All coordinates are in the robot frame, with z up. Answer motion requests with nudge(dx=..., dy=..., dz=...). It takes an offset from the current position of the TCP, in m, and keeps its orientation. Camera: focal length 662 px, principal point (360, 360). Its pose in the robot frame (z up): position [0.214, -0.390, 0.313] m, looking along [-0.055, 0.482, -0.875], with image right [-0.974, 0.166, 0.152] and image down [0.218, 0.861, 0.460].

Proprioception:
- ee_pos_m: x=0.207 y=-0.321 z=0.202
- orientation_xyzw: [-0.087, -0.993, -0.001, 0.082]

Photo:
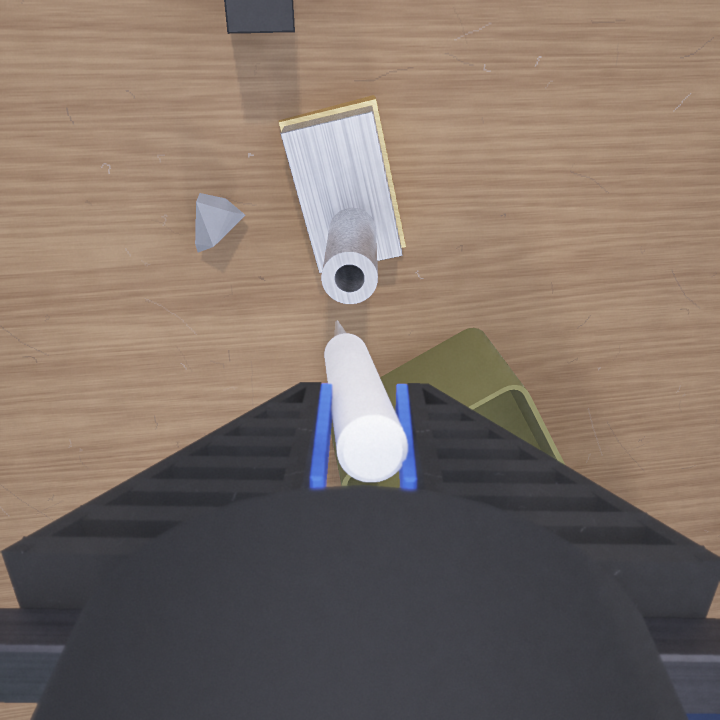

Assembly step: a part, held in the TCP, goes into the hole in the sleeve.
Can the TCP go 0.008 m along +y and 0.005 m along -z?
nudge(dx=0.000, dy=0.008, dz=-0.005)

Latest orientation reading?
[-0.087, -0.993, -0.001, 0.082]

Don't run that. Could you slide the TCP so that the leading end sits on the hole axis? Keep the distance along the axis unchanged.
nudge(dx=-0.004, dy=-0.002, dz=0.001)
